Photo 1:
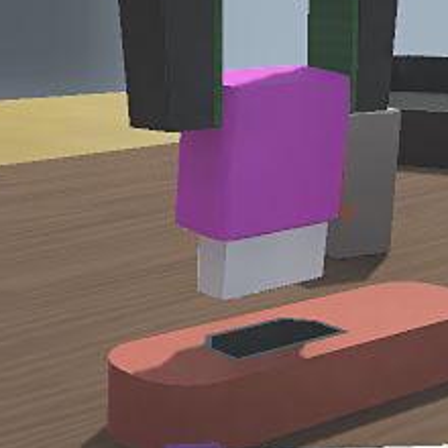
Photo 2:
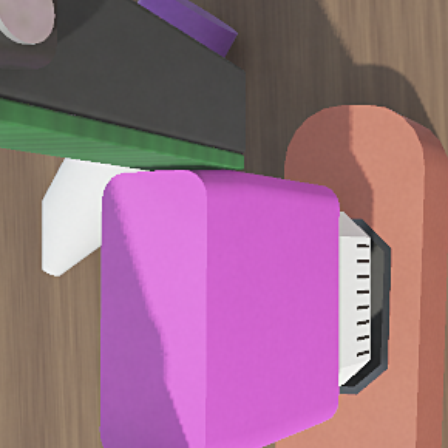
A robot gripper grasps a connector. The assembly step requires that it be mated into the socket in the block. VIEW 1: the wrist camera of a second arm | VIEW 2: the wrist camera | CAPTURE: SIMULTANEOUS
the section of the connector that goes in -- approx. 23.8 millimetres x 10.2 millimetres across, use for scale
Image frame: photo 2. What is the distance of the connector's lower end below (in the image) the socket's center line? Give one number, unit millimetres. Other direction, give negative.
-1

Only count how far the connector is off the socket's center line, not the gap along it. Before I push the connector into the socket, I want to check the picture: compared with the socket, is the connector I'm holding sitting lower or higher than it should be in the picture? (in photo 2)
higher

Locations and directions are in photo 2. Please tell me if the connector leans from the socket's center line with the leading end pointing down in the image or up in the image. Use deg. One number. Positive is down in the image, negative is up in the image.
1

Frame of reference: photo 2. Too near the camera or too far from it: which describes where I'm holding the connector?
Too near the camera.

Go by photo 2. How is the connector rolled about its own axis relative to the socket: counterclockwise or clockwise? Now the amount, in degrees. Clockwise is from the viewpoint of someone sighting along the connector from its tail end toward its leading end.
2° counterclockwise

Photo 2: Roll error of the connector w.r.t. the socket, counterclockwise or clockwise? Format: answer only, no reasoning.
Counterclockwise

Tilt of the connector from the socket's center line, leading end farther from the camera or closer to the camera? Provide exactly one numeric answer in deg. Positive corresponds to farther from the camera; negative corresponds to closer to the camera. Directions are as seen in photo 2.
-3

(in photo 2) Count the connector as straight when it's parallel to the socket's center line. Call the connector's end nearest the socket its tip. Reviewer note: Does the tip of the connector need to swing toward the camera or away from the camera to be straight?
The tip needs to swing 3° away from the camera.
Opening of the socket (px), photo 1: (269, 336)
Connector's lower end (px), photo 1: (252, 281)
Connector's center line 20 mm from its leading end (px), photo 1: (262, 166)
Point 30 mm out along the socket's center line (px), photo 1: (278, 164)
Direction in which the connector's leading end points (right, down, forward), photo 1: [-0.07, 0.94, 0.33]
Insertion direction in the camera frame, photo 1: [-0.04, 0.96, 0.29]
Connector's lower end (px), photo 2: (337, 297)
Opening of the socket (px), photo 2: (349, 306)
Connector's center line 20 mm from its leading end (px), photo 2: (249, 307)
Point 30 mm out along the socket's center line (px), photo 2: (235, 326)
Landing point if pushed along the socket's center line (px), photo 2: (365, 293)
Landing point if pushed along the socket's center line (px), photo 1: (250, 334)

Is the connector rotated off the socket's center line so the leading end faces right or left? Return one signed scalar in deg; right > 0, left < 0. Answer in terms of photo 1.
-2
